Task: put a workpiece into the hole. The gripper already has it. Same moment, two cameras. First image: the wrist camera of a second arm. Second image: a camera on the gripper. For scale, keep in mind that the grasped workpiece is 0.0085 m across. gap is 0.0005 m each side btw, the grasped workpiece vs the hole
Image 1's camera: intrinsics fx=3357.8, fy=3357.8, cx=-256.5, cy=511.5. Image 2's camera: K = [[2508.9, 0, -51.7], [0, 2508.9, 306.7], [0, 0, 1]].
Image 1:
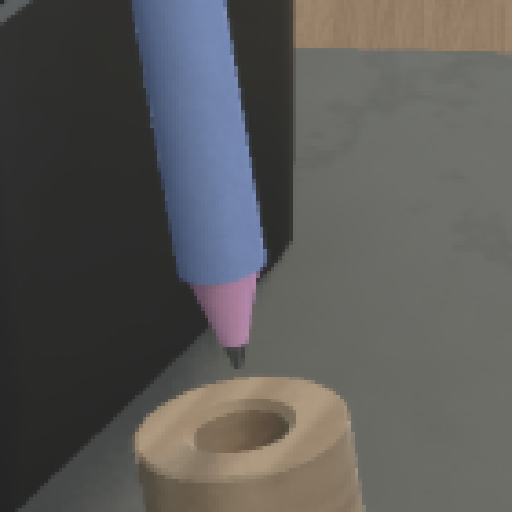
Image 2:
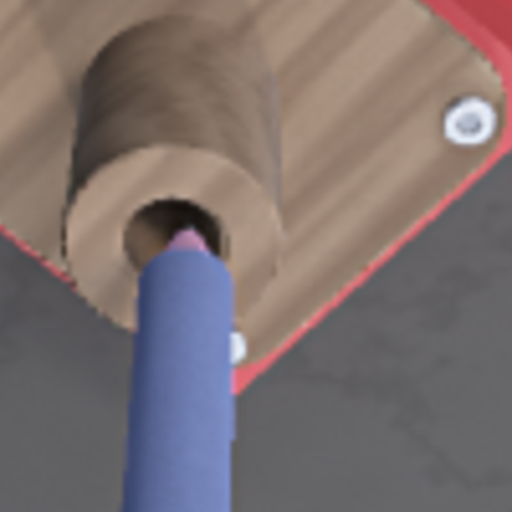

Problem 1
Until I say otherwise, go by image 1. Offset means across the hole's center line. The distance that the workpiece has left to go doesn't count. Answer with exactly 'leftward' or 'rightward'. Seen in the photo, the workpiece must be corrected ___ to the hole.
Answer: leftward
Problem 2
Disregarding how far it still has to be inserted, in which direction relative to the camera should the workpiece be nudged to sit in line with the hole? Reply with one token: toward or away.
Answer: toward
